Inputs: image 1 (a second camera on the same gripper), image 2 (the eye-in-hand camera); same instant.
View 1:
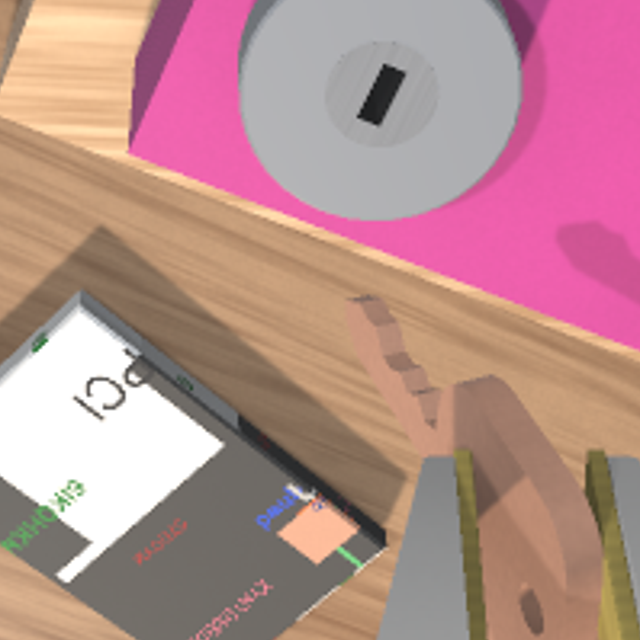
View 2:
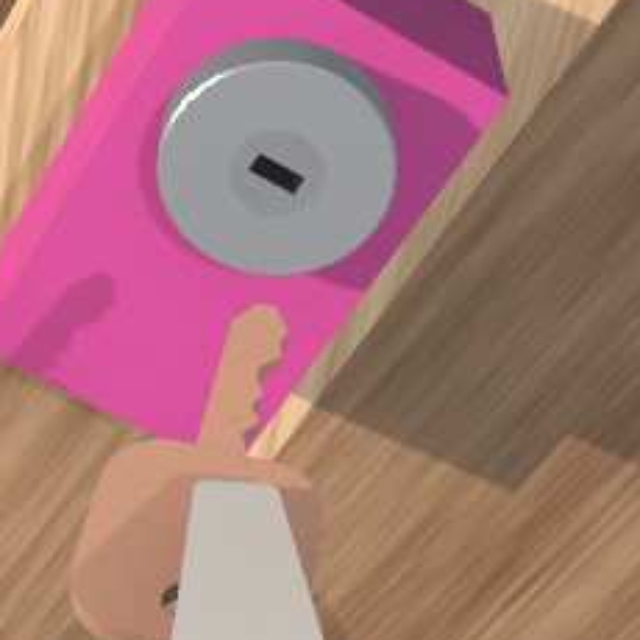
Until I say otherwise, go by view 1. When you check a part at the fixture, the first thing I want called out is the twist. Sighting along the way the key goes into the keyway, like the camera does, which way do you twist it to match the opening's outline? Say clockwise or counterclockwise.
clockwise

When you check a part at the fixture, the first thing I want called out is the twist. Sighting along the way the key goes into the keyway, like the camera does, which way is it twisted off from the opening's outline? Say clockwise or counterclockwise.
counterclockwise

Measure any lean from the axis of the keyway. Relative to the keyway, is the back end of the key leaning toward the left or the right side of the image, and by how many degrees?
Toward the right side, 17 degrees

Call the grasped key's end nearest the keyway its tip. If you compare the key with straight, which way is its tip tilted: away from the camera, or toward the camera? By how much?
Toward the camera, 13 degrees

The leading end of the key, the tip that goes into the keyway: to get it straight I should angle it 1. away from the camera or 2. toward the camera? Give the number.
1

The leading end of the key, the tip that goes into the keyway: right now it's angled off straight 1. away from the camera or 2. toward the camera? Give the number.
2

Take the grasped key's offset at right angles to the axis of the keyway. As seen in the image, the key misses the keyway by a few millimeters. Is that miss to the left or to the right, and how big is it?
To the left, 6 mm

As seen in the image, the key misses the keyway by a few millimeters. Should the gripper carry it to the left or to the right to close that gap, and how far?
To the right, 6 mm
